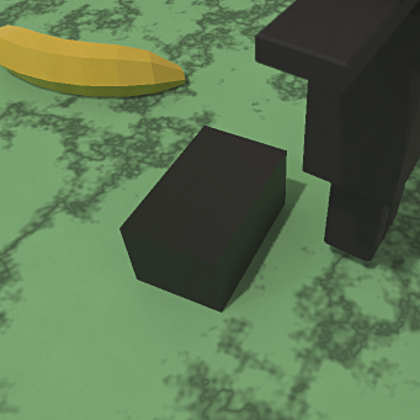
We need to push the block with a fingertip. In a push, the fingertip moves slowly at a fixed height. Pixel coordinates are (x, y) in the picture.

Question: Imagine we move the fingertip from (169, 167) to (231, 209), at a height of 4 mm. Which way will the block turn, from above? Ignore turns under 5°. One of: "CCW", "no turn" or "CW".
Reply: CW
